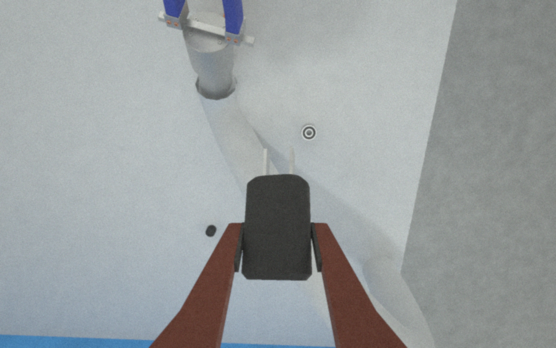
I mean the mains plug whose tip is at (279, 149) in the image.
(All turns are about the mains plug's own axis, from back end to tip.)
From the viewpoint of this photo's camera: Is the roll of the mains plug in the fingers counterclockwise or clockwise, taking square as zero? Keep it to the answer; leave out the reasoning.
Counterclockwise

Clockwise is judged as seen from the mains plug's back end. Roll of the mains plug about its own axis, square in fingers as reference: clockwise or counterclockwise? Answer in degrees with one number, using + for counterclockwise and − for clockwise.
13

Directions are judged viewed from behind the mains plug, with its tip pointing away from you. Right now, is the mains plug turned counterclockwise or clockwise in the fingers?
Counterclockwise

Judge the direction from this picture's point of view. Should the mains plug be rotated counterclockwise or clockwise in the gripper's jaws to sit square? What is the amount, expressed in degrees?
Clockwise, 13°
